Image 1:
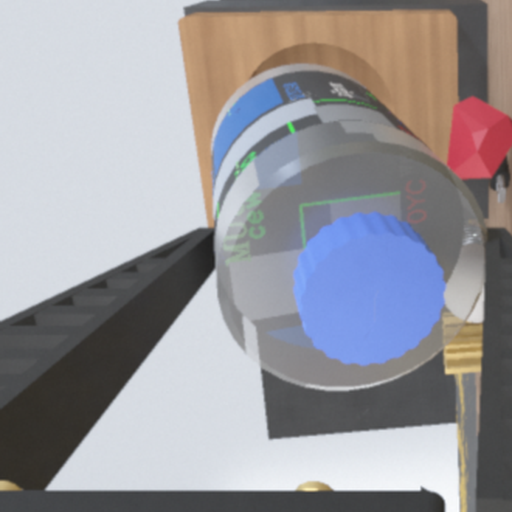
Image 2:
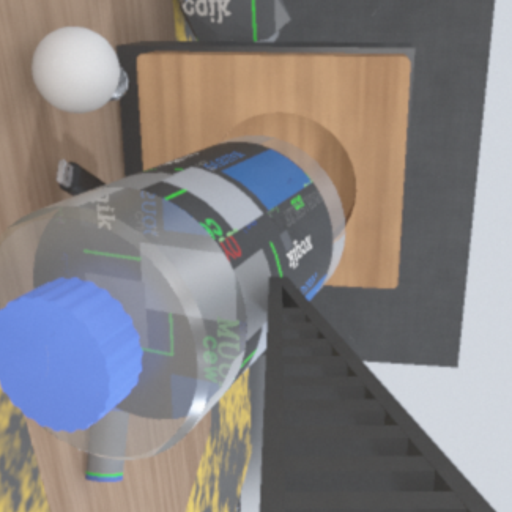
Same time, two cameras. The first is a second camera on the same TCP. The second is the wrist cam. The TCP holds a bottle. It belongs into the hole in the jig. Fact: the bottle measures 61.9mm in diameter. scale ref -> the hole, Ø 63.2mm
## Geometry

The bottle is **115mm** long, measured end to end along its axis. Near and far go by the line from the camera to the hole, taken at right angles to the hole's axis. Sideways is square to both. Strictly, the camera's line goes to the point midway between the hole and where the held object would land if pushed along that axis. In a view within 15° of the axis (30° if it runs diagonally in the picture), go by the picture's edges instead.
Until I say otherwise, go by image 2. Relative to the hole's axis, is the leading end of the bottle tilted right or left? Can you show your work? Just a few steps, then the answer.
Leading end at [262, 221]
50 mm back along its center line: [195, 266]
If it were straight, that would be at [235, 272]
The difference has a component of 38.0 px left
At about 3.47 px/mm, that's 38.0 / 3.47 = 11.0 mm
Its tail end leans asin(11.0 / 50) = 13° that way, so its leading end points right
So: right
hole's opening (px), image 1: [318, 119]
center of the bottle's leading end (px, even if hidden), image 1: [305, 149]
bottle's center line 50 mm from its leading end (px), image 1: [327, 196]
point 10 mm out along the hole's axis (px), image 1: [316, 125]
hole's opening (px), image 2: [280, 188]
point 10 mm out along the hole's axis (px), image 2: [276, 194]
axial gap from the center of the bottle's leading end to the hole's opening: 46.3 mm
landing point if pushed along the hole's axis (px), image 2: [280, 188]
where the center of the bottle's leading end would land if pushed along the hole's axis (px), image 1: [318, 119]
